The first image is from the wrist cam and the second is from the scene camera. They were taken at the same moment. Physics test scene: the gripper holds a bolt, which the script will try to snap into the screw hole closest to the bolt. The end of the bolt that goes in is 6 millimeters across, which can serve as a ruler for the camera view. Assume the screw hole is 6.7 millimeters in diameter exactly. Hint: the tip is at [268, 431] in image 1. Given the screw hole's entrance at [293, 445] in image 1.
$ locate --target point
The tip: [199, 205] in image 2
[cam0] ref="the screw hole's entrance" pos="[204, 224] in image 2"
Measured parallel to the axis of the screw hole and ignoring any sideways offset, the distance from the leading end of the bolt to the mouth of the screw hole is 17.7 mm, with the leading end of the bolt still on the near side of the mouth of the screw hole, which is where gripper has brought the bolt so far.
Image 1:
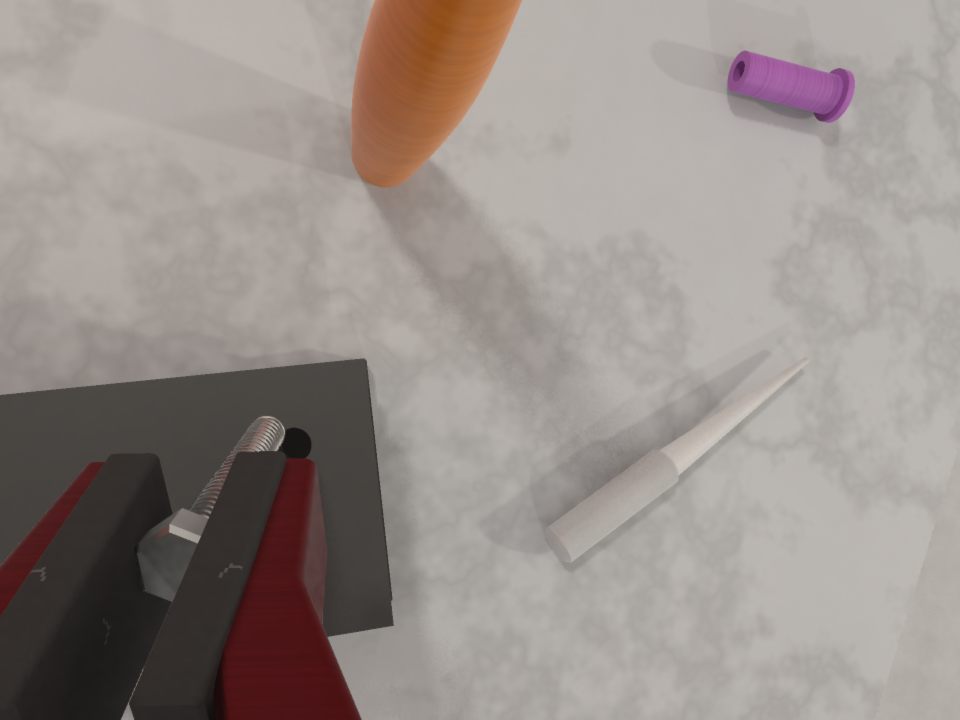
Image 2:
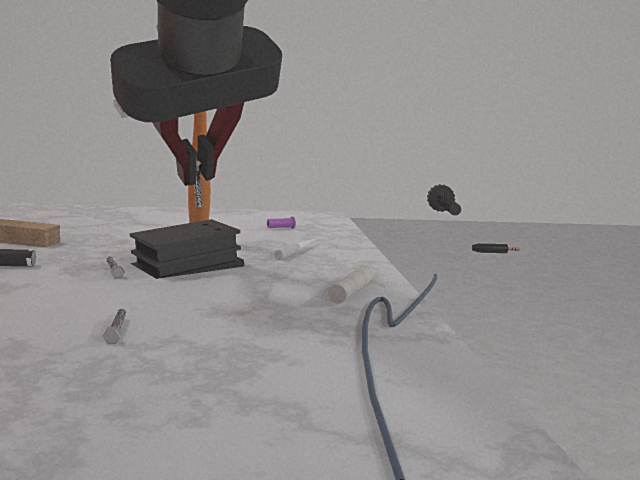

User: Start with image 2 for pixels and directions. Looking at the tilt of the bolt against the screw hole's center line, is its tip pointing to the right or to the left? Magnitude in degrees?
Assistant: right, 1°

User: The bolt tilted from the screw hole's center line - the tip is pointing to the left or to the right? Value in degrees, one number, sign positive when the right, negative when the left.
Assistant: 1

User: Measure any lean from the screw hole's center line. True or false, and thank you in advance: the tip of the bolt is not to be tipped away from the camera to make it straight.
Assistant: True

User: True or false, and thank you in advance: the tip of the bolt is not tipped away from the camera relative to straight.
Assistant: False

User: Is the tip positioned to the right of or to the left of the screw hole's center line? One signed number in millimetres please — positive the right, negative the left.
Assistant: -4.2

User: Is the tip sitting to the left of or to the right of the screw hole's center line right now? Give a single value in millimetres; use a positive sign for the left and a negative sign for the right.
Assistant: 4.2

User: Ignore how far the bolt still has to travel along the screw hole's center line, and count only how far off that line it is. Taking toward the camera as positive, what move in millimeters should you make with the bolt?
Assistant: 1.5 mm
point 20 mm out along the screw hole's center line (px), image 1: [287, 449]
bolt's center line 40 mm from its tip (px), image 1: [188, 551]
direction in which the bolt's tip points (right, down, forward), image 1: [-0.03, -0.28, 0.96]
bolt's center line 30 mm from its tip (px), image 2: [196, 177]
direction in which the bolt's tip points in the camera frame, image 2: [-0.04, 0.80, 0.60]
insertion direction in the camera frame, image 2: [0.01, 0.96, 0.26]
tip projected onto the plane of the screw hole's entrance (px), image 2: [200, 224]
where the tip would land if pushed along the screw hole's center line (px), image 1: [275, 430]
